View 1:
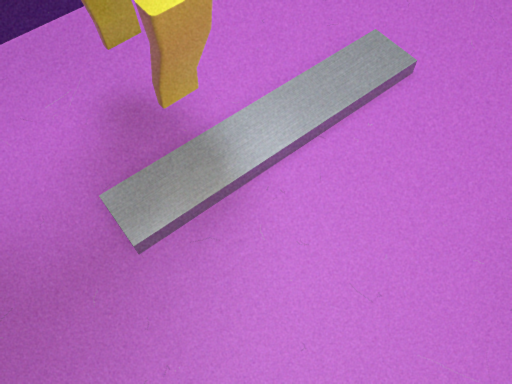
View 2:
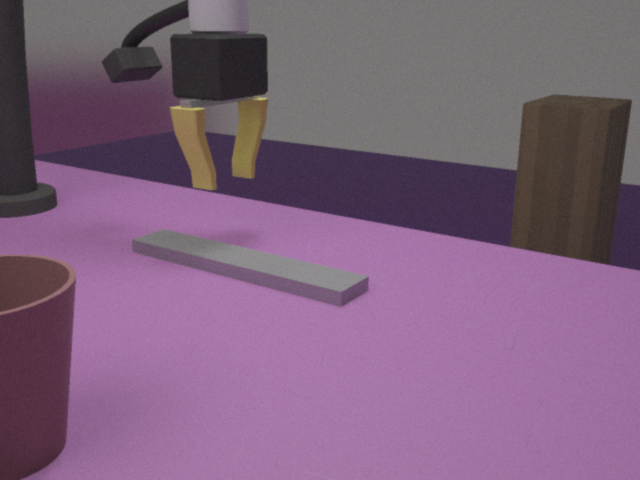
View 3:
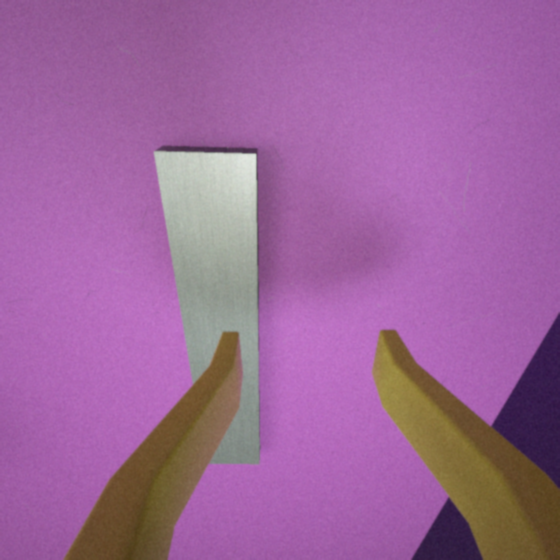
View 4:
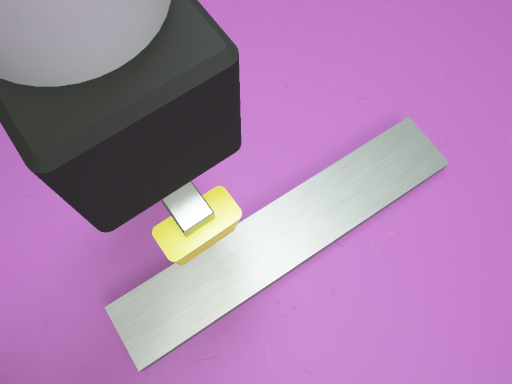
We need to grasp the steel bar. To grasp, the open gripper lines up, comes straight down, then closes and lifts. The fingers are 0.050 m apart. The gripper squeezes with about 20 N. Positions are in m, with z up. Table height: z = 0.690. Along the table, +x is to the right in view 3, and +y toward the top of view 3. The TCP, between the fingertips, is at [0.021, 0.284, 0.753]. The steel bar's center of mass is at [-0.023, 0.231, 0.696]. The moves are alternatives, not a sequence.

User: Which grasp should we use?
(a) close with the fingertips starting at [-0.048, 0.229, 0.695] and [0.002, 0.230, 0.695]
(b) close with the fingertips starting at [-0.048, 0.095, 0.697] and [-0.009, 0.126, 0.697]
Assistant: (a)

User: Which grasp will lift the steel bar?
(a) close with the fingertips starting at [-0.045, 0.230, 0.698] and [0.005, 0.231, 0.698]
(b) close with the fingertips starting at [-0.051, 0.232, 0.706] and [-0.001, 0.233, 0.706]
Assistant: (a)

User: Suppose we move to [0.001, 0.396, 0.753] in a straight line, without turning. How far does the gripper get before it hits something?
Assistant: All the way

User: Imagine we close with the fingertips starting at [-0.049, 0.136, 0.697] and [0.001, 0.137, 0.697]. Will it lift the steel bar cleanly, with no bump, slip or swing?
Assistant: No.

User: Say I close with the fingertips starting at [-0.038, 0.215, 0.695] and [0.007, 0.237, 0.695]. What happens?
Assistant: A finger hits the steel bar on the way in.

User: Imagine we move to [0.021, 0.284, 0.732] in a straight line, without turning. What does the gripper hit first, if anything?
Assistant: Nothing

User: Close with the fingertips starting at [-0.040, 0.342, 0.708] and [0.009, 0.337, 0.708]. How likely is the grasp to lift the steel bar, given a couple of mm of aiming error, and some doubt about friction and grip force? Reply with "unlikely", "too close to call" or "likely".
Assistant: unlikely

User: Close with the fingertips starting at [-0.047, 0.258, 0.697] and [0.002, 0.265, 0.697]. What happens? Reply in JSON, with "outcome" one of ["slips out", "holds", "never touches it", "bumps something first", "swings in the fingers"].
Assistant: {"outcome": "swings in the fingers"}

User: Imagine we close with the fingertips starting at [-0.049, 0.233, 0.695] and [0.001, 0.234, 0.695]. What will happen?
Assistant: It's held firmly, and lifts cleanly.
